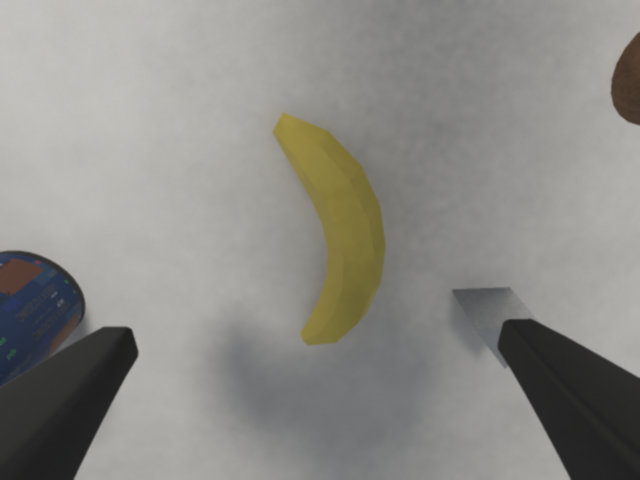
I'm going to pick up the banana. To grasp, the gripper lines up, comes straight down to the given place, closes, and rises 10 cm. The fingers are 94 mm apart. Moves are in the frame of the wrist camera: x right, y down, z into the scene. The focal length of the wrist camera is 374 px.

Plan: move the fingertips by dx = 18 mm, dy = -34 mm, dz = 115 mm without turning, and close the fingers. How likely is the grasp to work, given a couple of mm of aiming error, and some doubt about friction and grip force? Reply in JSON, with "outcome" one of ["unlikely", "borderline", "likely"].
{"outcome": "likely"}

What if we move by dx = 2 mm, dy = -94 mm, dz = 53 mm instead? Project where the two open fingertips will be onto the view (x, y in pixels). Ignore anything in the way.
(205, 70) and (439, 67)
